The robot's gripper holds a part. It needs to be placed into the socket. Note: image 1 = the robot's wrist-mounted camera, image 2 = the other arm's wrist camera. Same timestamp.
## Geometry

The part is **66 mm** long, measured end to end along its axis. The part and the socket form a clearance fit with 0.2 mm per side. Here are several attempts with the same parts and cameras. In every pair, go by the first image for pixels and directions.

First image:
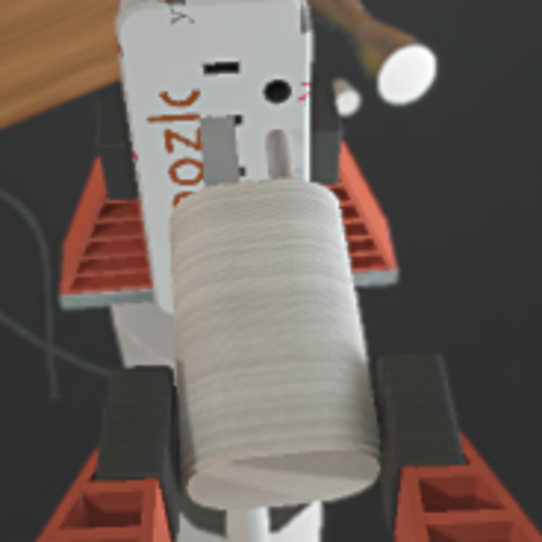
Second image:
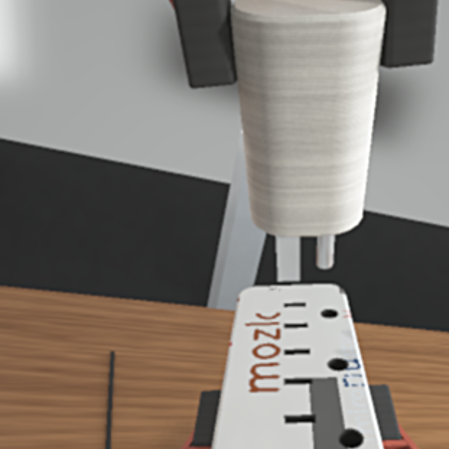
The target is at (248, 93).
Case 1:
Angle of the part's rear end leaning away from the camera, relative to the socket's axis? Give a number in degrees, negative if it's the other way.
14.0
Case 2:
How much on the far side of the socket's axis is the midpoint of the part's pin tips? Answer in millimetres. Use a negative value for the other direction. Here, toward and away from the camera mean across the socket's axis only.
-1
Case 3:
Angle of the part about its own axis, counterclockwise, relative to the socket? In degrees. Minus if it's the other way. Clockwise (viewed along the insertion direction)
0.8
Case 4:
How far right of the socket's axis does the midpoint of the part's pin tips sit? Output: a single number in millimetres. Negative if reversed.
-2
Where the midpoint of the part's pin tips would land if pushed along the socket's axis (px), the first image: (239, 90)

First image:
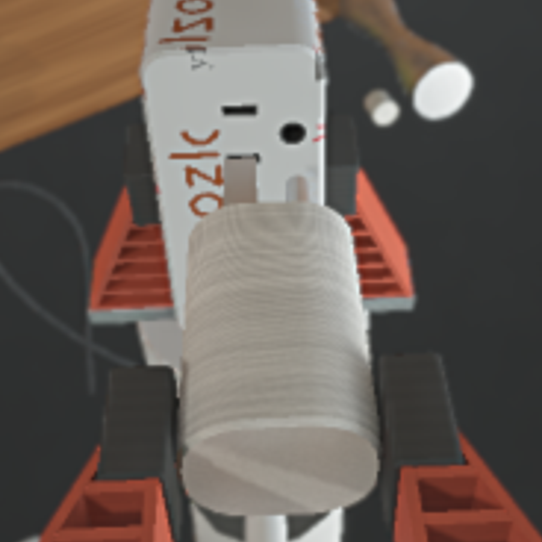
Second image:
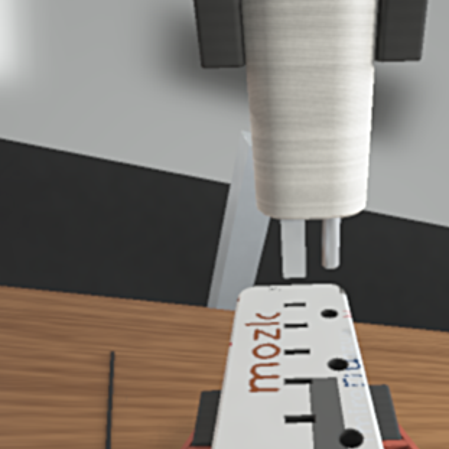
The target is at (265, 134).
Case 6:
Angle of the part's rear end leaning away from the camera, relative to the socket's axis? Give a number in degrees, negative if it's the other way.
0.0
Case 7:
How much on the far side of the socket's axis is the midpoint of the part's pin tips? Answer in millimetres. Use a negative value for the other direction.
0
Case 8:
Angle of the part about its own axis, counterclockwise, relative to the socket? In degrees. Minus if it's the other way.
0.0
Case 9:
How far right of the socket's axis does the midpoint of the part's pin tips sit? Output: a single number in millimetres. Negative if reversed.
0
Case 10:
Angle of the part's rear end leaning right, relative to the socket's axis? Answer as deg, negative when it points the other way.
0.0
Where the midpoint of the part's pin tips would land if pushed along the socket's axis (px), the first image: (265, 134)

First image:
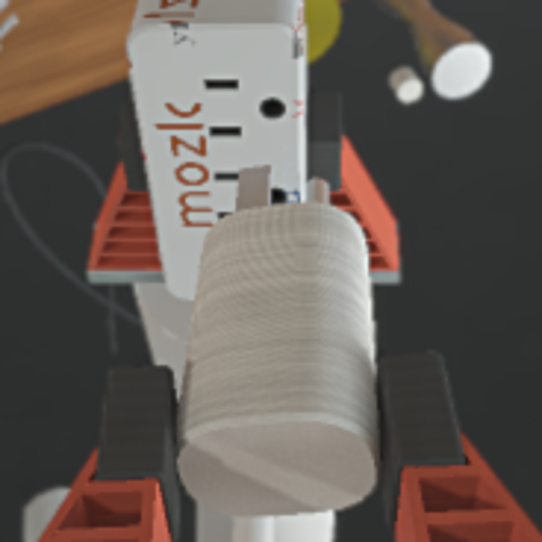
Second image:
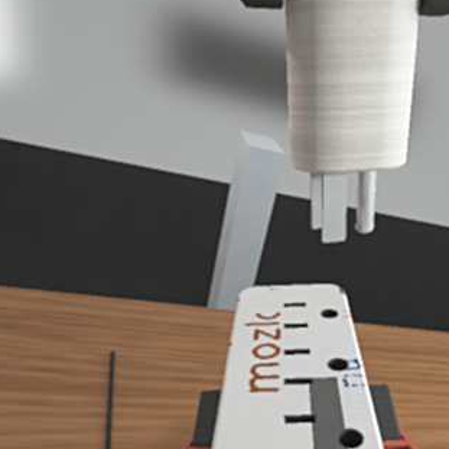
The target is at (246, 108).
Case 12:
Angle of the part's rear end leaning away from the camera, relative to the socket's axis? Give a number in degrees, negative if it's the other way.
-3.4
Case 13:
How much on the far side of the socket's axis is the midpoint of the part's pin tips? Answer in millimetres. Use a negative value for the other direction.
-1
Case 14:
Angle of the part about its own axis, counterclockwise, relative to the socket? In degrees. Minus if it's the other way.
9.8
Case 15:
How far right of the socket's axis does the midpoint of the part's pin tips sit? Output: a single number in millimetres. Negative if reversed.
10
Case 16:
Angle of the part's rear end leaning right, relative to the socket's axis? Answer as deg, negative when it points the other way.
-0.4
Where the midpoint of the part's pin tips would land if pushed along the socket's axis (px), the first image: (290, 109)

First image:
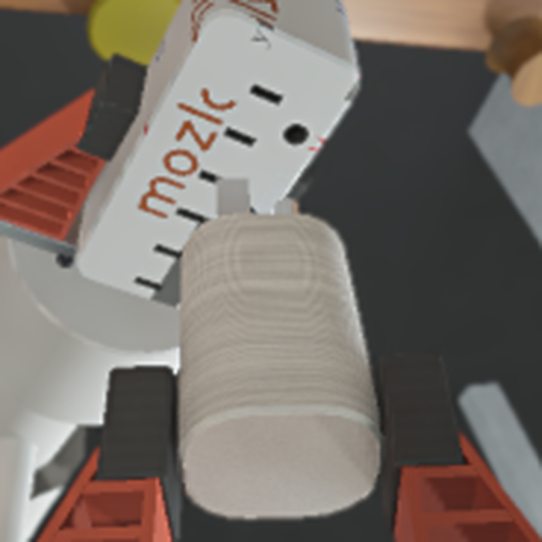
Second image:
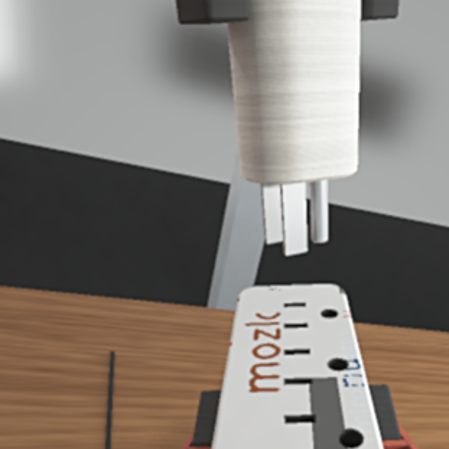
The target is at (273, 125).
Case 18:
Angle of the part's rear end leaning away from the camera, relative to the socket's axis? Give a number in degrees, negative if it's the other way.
-5.6
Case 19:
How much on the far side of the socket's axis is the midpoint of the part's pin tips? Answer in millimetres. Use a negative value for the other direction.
2
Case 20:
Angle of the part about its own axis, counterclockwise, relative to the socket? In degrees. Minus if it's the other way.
25.4
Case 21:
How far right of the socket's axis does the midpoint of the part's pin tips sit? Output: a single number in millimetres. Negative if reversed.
-4
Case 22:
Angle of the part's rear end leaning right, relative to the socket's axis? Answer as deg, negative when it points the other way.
2.3
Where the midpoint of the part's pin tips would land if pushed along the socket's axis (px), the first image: (254, 132)
